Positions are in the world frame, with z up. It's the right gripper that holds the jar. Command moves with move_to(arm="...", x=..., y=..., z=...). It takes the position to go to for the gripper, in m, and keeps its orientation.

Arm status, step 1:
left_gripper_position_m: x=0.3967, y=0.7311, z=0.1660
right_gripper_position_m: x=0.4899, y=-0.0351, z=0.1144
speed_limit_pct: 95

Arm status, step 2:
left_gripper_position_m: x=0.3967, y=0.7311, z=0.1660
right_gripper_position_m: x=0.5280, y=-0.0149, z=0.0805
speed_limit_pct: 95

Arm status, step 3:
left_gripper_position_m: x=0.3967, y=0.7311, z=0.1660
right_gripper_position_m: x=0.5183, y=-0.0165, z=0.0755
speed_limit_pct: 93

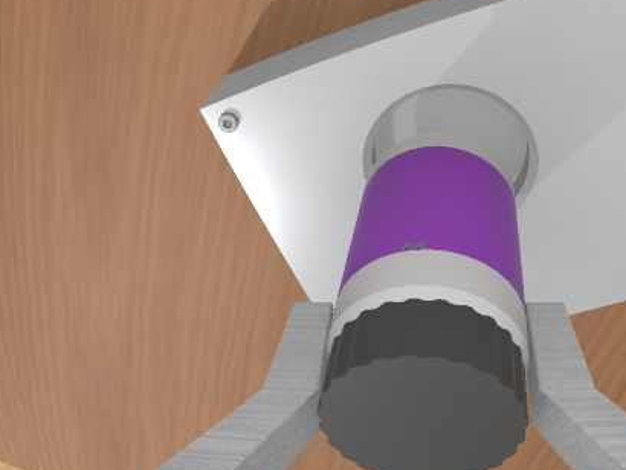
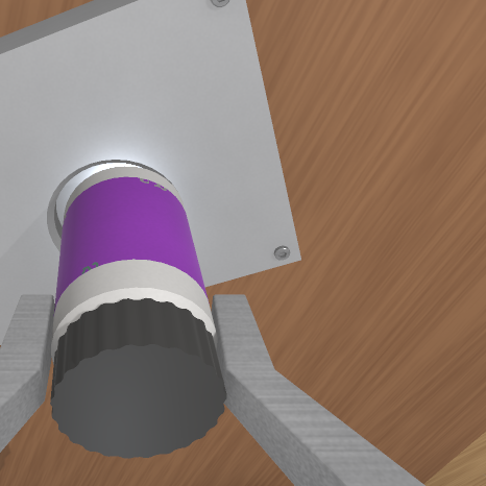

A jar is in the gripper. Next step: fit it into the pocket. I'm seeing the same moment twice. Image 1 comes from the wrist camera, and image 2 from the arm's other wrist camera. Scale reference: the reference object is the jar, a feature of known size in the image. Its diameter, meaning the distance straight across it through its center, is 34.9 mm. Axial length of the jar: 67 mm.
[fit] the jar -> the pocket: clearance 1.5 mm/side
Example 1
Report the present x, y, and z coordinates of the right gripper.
x=0.5183, y=-0.0165, z=0.0755

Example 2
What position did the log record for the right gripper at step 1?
x=0.4899, y=-0.0351, z=0.1144

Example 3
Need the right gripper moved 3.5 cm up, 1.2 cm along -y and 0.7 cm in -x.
move_to(arm="right", x=0.5113, y=-0.0285, z=0.1105)

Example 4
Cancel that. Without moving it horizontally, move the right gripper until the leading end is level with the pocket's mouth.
move_to(arm="right", x=0.5183, y=-0.0165, z=0.0703)
